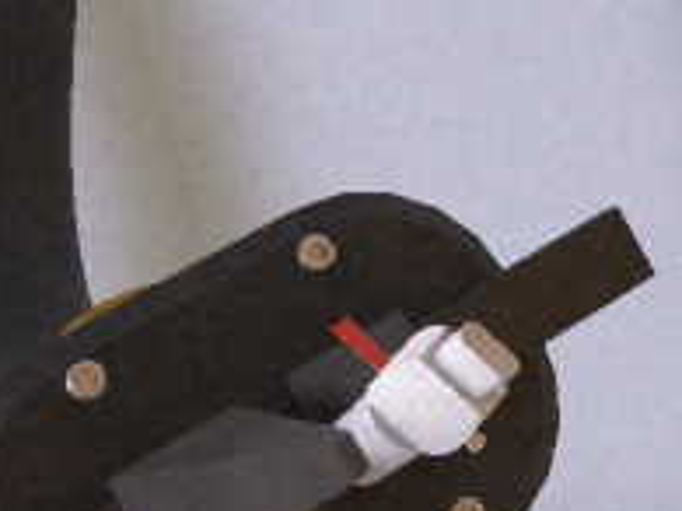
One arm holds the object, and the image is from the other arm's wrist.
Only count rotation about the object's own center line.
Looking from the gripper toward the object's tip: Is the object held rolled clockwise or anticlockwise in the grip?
Clockwise

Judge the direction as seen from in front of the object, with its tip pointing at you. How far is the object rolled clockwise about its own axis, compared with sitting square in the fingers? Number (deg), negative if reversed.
-17

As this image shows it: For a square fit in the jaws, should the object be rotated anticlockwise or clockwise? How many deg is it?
Clockwise, 17 degrees

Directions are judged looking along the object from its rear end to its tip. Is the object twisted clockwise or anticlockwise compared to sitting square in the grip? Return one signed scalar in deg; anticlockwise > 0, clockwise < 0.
-17
